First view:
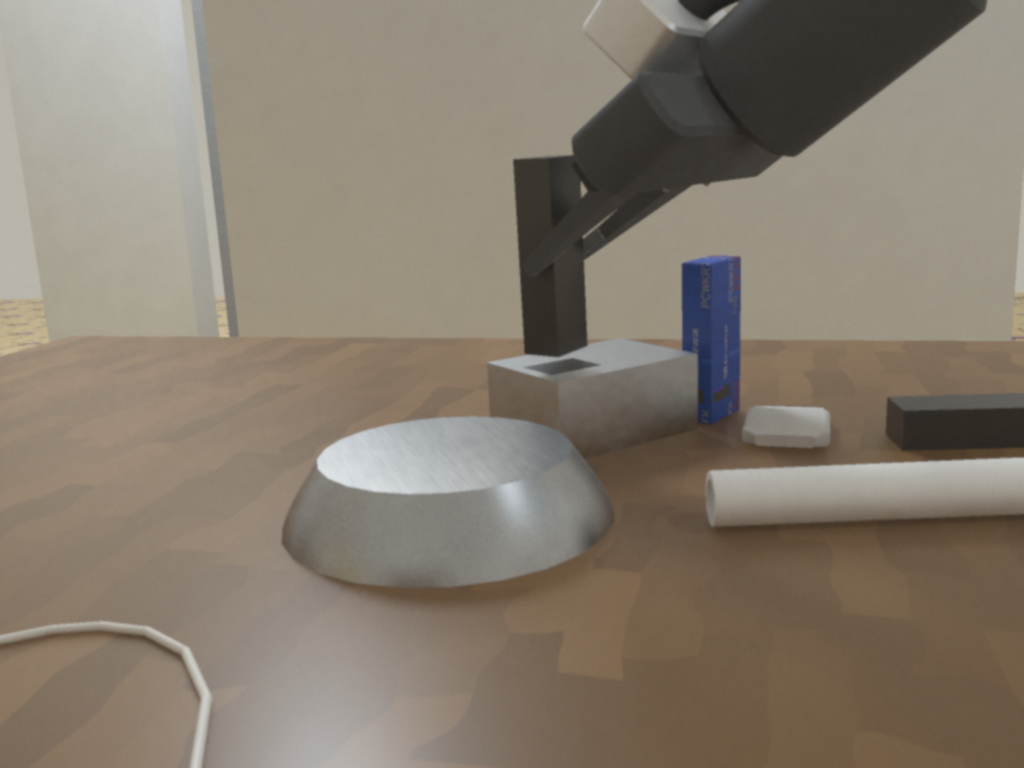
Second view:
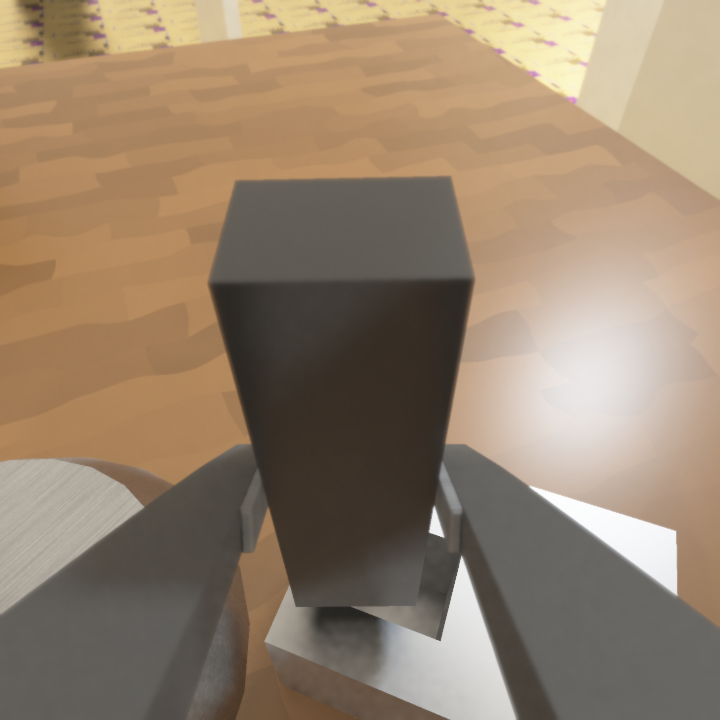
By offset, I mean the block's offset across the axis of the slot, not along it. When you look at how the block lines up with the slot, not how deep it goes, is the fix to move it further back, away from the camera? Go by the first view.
Yes

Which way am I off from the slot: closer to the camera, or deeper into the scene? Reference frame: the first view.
Closer to the camera.

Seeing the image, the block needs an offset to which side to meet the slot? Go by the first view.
The right

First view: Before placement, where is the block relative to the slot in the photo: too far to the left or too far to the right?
It's too far to the left.

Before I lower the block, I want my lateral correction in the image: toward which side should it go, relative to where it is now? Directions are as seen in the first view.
The right.
